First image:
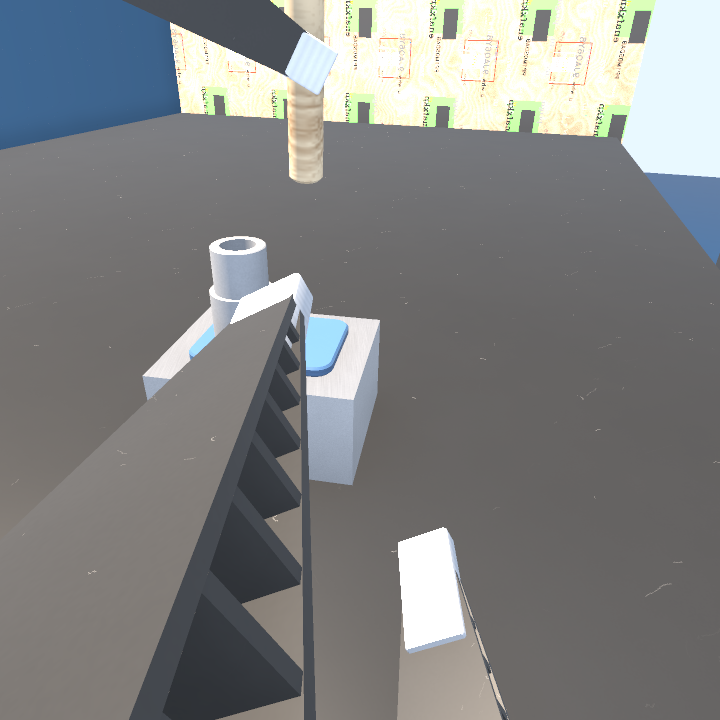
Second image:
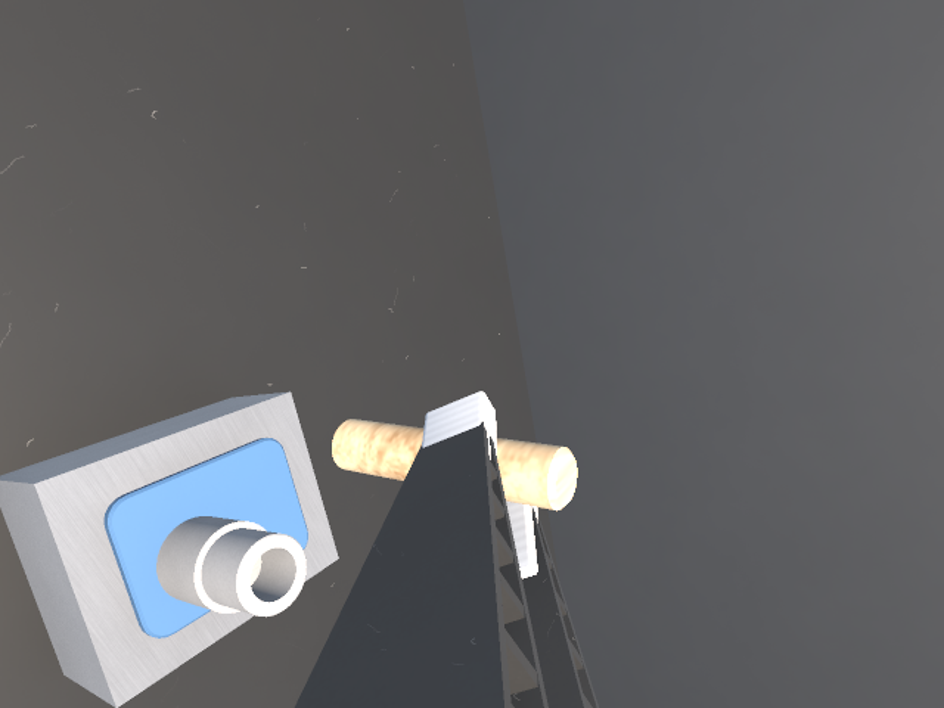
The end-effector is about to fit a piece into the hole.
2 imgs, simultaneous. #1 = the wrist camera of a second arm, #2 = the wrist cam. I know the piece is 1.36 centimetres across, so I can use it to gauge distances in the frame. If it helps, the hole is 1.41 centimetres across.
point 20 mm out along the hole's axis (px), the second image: (319, 584)
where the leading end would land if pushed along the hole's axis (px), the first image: (307, 225)
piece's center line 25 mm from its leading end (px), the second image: (420, 455)
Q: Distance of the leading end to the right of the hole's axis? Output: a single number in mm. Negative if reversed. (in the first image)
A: +28
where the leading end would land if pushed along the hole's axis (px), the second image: (302, 444)
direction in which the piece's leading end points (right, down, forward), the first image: [-0.05, 0.77, 0.63]
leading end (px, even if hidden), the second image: (346, 443)
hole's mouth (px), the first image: (237, 244)
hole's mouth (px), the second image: (274, 574)
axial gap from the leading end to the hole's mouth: 20 mm
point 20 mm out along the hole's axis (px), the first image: (232, 192)
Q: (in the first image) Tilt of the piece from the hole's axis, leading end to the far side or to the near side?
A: far side
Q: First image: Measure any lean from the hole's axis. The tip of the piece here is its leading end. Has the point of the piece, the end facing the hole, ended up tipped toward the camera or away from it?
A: Away from it
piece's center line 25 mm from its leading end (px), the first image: (305, 114)
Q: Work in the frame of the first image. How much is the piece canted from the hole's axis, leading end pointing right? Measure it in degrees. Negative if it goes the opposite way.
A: 0
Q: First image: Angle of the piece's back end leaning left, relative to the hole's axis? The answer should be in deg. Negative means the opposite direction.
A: 0
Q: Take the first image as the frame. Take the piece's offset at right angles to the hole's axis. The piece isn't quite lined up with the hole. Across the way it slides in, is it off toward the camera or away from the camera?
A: away
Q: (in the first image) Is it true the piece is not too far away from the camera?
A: No
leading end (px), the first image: (306, 178)
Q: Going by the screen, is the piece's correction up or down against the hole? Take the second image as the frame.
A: The correction is down on the screen.
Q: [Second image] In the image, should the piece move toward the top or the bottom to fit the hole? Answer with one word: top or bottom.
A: bottom
